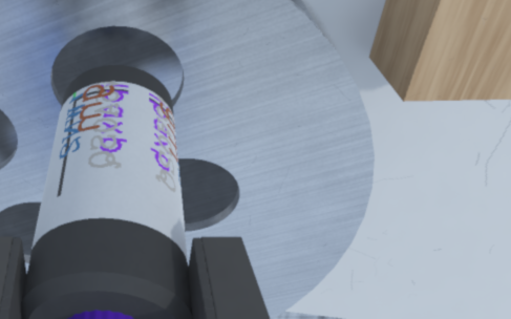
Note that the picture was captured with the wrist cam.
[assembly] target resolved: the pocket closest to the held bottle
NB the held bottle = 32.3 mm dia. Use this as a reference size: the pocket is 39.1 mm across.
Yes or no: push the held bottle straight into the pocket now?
No. Move the held bottle 6.4 mm nearer to the camera. Then guide it straight in.
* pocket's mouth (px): [117, 81]
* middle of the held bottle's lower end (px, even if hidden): [117, 104]
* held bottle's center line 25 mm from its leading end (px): [113, 173]
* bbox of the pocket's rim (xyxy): [51, 25, 183, 130]
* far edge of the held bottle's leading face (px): [117, 138]
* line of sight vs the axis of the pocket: 39.8°
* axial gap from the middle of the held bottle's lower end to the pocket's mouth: 2.6 mm
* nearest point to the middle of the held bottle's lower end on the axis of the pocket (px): [117, 87]
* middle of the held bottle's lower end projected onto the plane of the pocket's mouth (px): [117, 98]
